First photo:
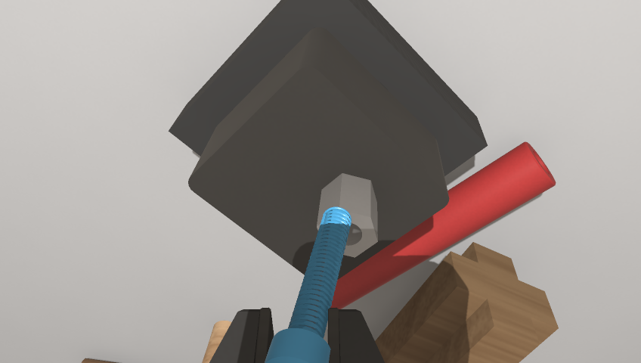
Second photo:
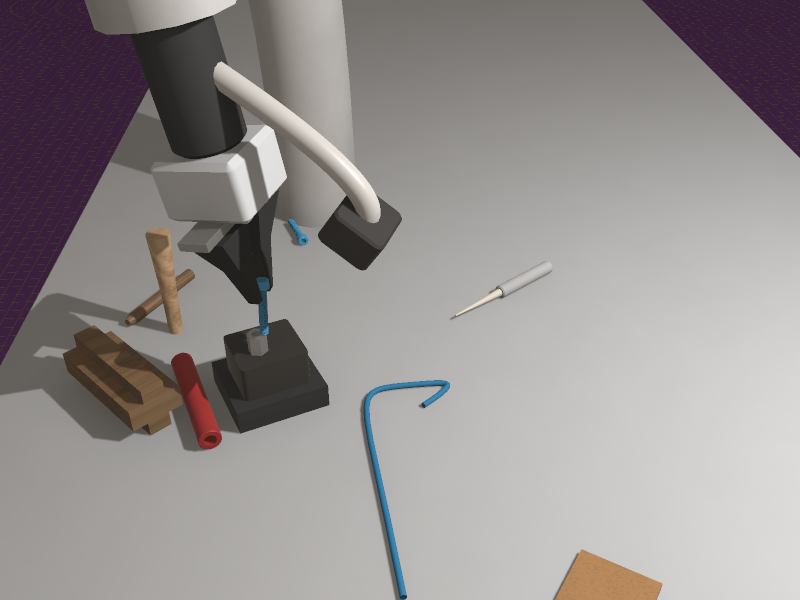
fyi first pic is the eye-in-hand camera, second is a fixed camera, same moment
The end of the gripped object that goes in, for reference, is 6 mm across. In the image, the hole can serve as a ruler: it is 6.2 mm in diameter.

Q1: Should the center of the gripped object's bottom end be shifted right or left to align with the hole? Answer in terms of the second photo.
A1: Left
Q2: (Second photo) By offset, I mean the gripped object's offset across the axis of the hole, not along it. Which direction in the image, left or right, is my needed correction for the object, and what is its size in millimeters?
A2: Left, 5.0 mm
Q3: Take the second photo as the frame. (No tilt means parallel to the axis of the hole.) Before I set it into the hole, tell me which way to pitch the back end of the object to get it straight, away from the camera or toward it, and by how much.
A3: Toward the camera by 5°
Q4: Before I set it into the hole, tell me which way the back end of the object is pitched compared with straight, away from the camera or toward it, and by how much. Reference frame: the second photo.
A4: Away from the camera by 5°
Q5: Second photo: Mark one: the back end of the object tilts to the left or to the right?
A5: right
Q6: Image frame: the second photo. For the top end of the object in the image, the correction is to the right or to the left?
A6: left
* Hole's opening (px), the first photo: [347, 234]
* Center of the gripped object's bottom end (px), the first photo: [337, 217]
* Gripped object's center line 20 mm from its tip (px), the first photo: [318, 287]
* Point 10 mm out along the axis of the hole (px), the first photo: [345, 267]
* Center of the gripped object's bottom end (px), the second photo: [264, 332]
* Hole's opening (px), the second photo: [256, 333]
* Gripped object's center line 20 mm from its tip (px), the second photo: [262, 305]
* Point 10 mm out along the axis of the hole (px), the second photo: [254, 321]
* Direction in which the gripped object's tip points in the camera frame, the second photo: [-0.03, 0.88, 0.47]
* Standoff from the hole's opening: 0.5 mm
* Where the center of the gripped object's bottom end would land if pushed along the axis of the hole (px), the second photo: [264, 333]
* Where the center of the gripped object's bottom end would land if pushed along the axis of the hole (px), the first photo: [337, 216]
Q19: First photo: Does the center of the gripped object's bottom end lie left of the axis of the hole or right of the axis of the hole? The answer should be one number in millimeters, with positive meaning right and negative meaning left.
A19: -2.3
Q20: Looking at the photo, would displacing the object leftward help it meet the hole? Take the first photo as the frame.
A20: No
